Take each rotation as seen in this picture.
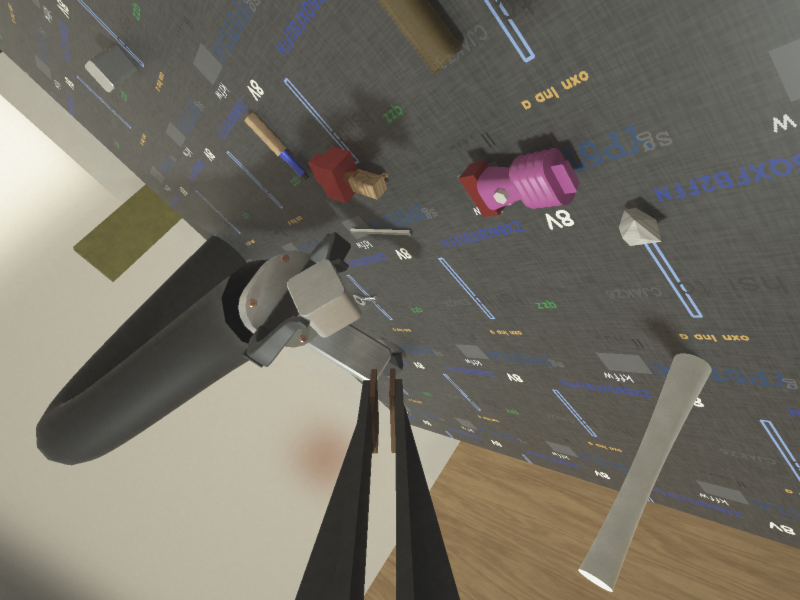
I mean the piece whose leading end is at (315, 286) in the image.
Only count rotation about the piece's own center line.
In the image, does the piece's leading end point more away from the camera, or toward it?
Toward
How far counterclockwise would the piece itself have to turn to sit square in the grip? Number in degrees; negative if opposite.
31
